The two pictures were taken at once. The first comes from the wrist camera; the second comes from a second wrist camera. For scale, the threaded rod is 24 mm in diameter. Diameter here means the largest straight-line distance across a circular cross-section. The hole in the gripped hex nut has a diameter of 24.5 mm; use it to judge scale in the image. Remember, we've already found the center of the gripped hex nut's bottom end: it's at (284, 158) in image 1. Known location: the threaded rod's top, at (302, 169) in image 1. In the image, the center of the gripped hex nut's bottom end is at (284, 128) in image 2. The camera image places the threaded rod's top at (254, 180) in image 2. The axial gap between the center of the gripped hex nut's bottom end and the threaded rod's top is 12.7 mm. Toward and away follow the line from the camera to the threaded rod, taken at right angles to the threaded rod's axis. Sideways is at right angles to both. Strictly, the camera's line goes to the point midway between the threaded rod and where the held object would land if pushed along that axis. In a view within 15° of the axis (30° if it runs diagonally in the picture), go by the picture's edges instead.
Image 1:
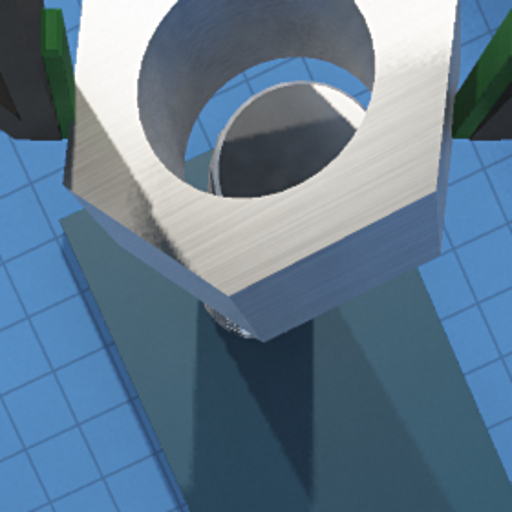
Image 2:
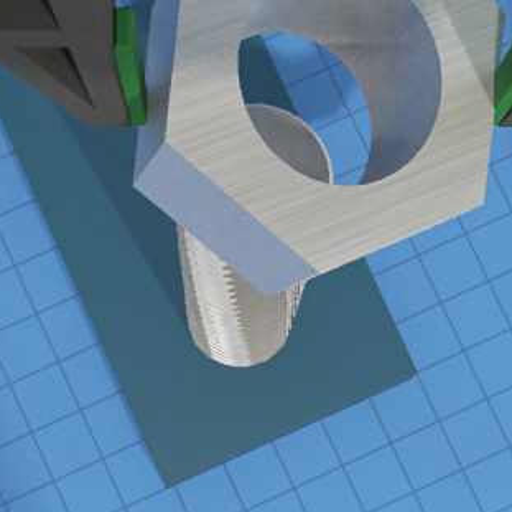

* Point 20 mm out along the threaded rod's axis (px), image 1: (322, 120)
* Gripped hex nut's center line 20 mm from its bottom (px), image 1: (253, 81)
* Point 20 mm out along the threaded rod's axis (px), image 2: (260, 119)
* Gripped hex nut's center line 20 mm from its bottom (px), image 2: (341, 75)
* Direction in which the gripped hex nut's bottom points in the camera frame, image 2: [-0.26, -0.06, 0.96]
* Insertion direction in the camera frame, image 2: [-0.01, 0.06, 1.00]
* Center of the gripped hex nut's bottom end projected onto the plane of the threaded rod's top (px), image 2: (278, 165)
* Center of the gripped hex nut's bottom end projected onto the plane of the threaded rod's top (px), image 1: (274, 186)

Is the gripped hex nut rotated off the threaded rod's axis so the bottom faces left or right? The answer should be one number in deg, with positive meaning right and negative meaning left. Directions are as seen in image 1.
16.0

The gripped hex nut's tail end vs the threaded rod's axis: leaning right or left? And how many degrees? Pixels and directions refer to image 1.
Left, 16.0°

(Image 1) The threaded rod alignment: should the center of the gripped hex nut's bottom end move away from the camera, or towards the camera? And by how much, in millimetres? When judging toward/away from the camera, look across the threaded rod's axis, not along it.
Away, 3.2 mm

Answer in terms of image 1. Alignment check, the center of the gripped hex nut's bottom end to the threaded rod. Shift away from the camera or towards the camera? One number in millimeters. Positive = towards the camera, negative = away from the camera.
-3.2

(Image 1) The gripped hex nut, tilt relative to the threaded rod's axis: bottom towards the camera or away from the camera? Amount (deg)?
Towards, 1.3°
